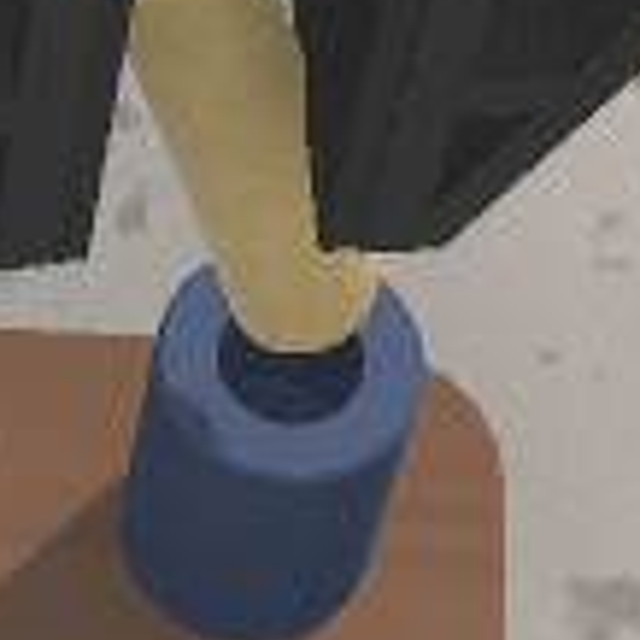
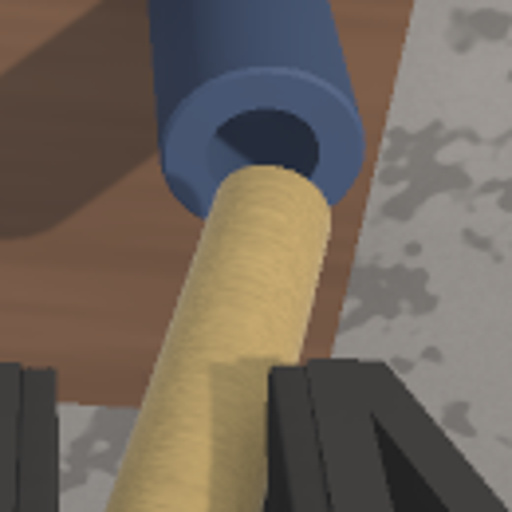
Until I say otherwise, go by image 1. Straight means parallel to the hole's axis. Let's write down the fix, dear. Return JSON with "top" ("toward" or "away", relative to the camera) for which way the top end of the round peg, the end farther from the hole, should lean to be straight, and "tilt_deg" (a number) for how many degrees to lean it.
{"top": "away", "tilt_deg": 6}
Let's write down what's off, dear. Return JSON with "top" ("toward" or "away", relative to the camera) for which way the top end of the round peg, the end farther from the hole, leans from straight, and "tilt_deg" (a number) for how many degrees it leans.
{"top": "toward", "tilt_deg": 6}
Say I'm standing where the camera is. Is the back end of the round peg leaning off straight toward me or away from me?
Toward
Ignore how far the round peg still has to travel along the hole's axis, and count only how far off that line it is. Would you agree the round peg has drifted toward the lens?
No
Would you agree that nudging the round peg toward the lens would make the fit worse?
No
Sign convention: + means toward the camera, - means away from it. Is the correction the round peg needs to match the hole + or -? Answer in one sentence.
The correction is +.
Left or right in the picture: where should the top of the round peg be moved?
Right
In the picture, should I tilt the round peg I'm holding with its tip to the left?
Yes
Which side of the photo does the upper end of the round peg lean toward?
The left.
